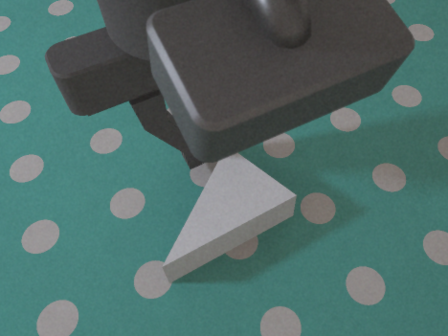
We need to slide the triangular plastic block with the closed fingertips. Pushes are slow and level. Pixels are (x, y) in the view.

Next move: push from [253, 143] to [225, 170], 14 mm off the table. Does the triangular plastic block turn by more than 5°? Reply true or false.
true
